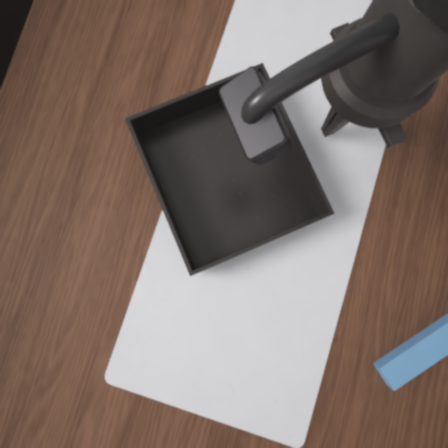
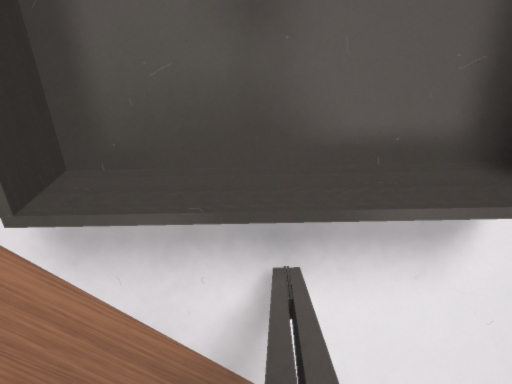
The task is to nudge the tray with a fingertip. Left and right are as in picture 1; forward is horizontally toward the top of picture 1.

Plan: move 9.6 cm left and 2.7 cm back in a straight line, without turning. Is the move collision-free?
No
